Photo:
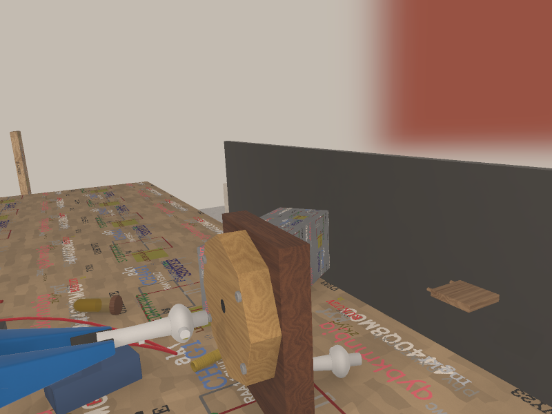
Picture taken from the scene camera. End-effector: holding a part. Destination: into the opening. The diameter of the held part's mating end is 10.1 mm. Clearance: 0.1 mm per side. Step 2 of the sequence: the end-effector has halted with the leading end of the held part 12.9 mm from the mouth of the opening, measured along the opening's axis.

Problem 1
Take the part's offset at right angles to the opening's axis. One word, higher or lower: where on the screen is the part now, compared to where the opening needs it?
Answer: lower
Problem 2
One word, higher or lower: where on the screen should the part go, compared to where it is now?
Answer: higher
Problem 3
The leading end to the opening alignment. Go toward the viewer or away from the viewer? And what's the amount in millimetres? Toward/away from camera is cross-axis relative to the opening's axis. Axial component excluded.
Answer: Unclear from this view: somewhere between 9.0 mm toward and 4.0 mm away. A closer look or another angle would help.
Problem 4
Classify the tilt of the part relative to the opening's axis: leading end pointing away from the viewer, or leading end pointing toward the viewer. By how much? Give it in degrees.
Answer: 0 degrees
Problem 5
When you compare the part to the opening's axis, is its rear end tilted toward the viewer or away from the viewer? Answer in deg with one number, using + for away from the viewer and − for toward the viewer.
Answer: 0
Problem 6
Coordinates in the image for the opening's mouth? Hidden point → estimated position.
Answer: [223, 306]
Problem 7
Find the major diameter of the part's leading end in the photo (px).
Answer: 14
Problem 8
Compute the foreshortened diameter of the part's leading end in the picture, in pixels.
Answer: 3
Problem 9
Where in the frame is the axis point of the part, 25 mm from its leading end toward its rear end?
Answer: [170, 325]
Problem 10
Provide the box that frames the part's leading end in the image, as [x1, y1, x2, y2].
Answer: [204, 310, 208, 324]
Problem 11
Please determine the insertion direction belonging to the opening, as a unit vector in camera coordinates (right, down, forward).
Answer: [0.91, -0.13, 0.39]
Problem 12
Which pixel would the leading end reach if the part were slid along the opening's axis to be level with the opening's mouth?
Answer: [224, 312]
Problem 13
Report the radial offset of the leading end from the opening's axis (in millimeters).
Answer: 4.8
